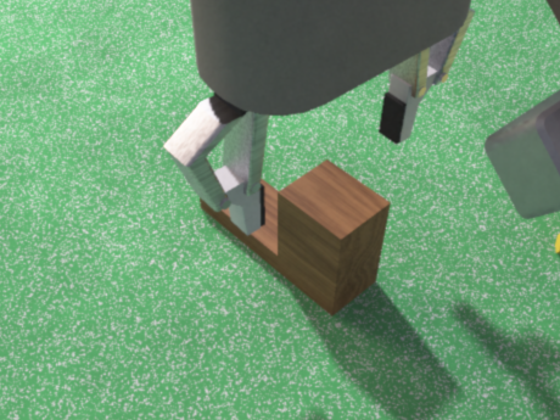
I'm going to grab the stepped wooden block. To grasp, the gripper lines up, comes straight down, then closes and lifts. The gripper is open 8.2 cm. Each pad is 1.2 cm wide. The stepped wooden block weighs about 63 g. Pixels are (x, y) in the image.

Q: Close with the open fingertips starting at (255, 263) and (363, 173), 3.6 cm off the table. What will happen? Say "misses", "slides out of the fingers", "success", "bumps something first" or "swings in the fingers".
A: success
